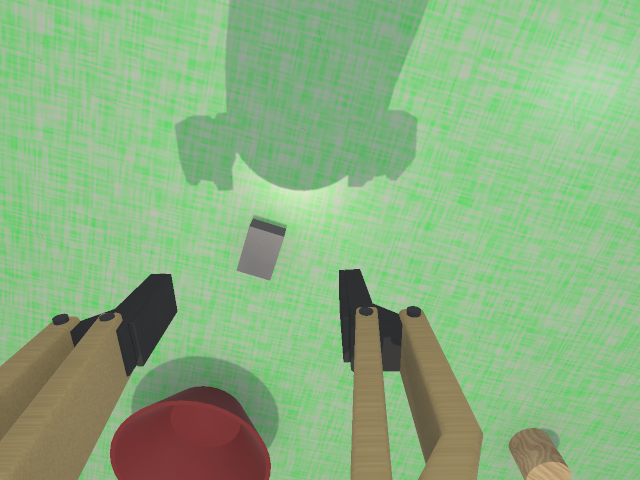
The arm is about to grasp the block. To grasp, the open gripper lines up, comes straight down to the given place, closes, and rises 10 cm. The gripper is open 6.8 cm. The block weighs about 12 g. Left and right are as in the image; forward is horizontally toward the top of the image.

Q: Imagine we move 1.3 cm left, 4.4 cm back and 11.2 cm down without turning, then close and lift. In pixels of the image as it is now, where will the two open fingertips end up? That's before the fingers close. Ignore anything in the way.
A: [215, 272] and [312, 269]

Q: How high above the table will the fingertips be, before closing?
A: 0.7 cm

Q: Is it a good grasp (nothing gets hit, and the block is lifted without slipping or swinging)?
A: Yes
